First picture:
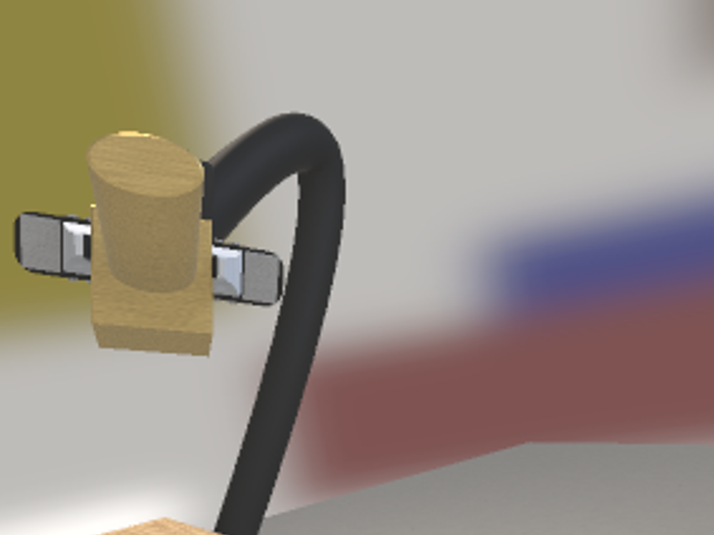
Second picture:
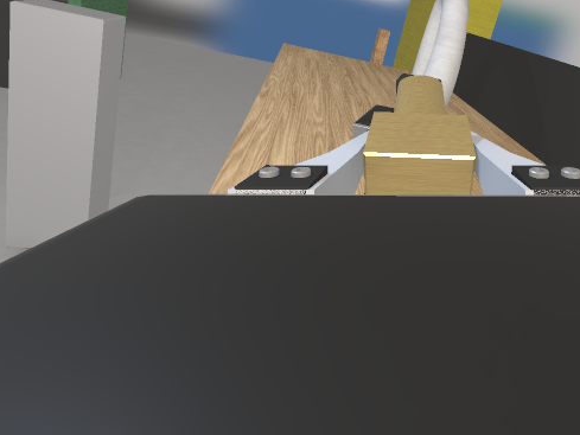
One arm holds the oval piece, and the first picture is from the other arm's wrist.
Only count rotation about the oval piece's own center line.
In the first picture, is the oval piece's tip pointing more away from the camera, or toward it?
toward
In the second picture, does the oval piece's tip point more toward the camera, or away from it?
away
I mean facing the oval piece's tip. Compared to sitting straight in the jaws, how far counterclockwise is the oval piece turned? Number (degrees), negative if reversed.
2
